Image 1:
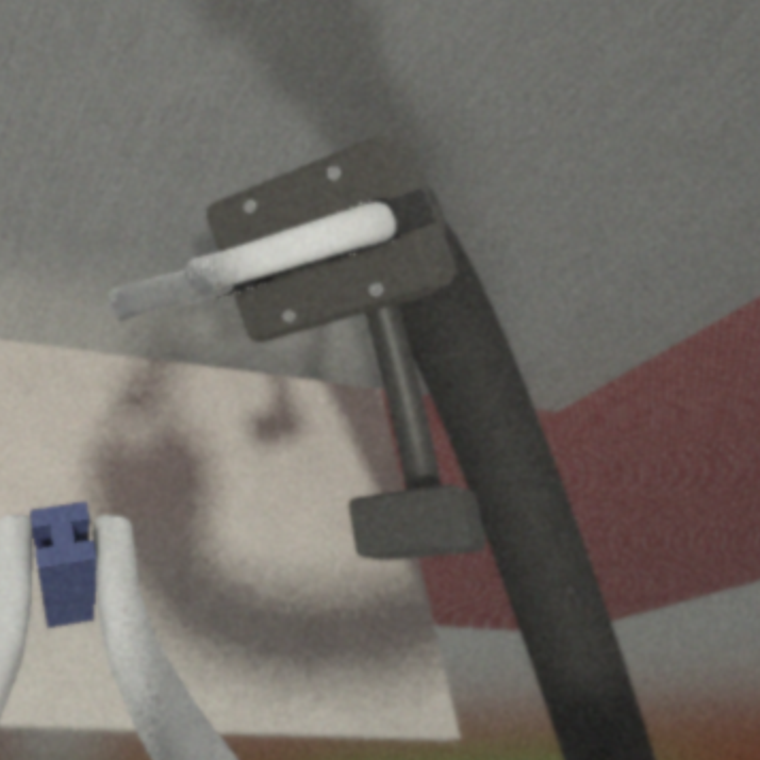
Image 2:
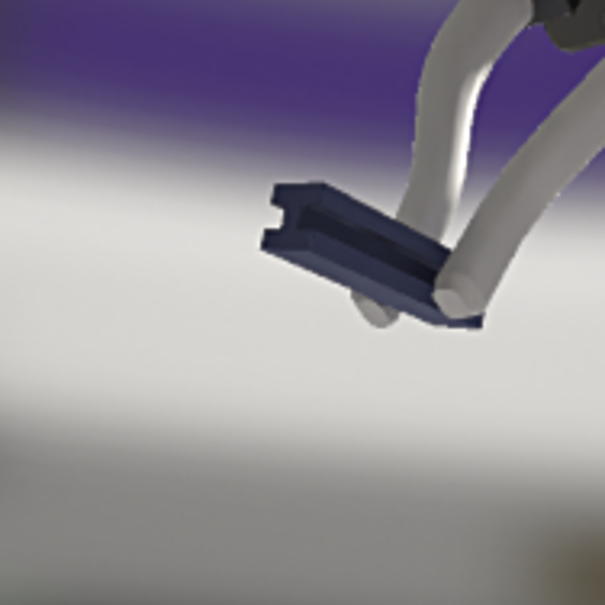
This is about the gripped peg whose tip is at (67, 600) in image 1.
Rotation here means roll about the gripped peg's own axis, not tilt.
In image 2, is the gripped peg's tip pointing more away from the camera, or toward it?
toward
